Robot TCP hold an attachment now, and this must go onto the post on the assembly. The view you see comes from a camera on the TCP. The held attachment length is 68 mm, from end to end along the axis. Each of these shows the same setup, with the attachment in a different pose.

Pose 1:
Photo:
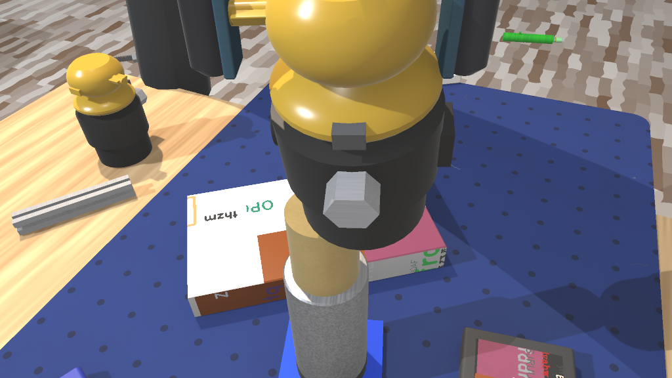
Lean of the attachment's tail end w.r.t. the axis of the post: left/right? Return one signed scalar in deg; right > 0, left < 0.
-4

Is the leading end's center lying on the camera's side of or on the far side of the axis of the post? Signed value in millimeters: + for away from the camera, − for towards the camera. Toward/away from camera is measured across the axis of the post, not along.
-6.7

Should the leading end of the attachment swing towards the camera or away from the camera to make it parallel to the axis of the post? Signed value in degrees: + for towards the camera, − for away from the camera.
10

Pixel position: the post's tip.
(321,209)

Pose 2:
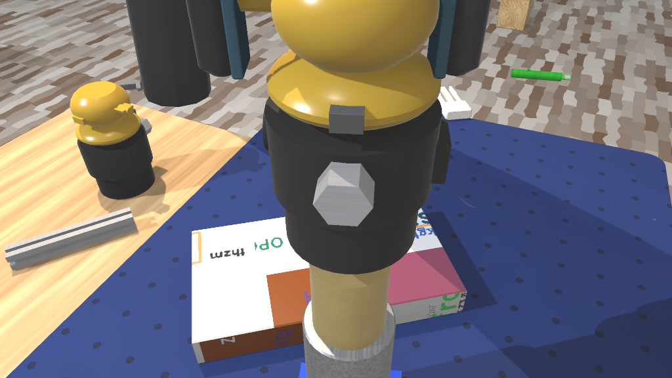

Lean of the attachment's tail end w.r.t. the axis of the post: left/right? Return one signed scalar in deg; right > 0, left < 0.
0

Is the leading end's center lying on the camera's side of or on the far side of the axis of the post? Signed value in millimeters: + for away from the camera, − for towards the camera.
0.0

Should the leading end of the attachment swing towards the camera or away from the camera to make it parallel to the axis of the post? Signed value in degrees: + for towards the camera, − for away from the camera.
0

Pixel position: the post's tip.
(350,255)

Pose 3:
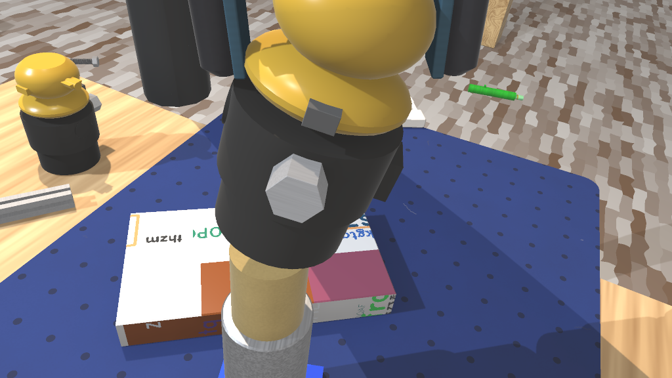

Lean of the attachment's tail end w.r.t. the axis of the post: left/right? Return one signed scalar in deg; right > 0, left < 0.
12

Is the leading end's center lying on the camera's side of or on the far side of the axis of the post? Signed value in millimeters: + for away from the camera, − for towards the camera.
-3.2

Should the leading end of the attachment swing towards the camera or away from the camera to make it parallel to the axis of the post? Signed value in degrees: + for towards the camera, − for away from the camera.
1

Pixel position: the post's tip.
(270,248)

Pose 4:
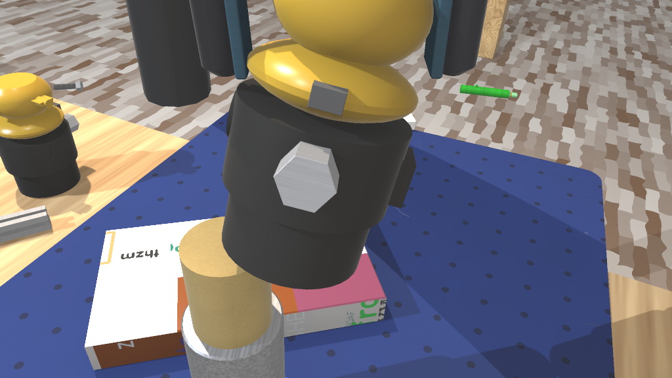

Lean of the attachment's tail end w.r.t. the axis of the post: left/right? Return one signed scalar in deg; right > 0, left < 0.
13

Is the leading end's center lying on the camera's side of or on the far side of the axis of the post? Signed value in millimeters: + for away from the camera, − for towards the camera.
-7.9

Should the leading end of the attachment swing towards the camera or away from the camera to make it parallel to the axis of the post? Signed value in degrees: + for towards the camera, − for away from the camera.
-8

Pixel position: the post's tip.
(224,244)
